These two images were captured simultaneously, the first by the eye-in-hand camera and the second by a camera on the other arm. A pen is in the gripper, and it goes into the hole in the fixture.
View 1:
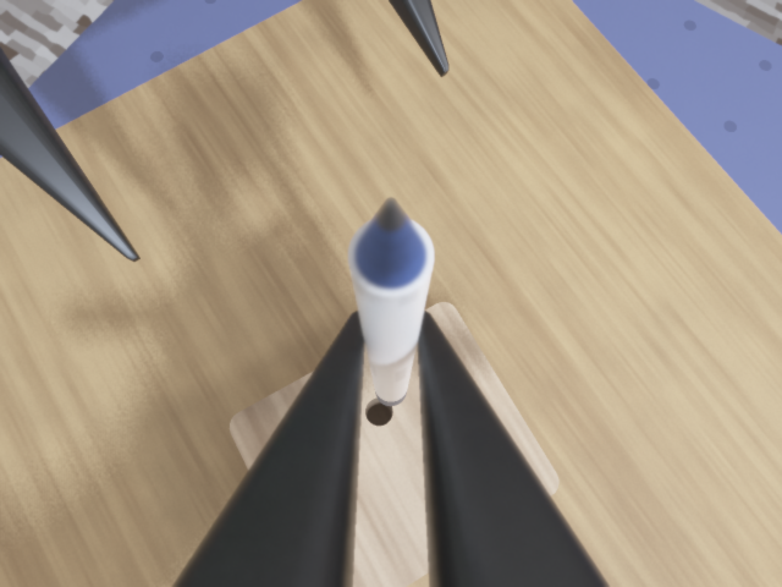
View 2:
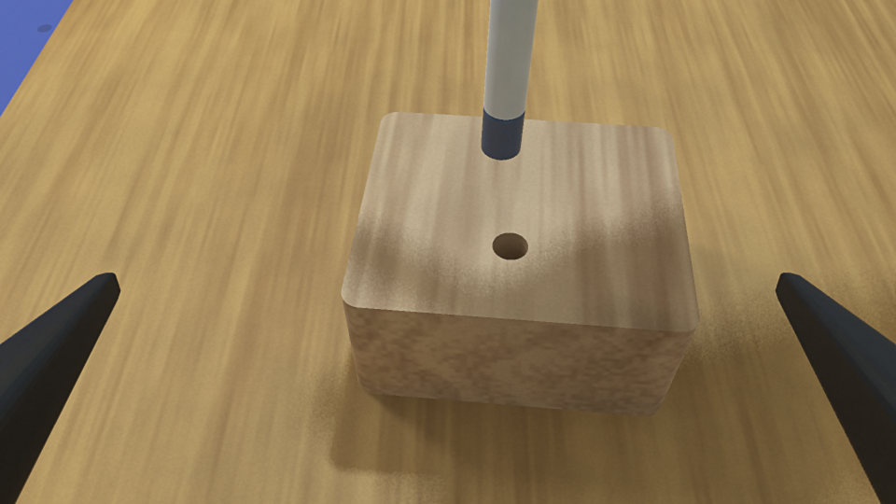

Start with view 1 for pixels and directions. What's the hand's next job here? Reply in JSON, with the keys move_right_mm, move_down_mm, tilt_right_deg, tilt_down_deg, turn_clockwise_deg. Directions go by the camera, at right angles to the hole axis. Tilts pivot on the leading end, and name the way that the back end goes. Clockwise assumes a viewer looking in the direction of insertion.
{"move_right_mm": -3.1, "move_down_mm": 2.8, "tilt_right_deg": 1, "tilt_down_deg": 0, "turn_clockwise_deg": 0}
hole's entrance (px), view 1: (379, 411)
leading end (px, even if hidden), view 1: (391, 390)
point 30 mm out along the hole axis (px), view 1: (379, 402)
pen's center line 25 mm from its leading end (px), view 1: (391, 377)
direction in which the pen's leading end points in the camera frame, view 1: [0.00, 0.28, 0.96]
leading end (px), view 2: (500, 149)
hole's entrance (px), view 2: (510, 246)
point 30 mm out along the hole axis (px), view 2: (518, 158)
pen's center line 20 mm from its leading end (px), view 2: (507, 74)
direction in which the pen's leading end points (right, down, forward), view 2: [-0.01, 0.63, 0.78]
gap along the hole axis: 33.0 mm
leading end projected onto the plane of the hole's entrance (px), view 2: (493, 247)
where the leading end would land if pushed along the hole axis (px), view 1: (388, 403)
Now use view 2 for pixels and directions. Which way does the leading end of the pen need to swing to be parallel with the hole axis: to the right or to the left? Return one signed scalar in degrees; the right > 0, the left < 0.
1
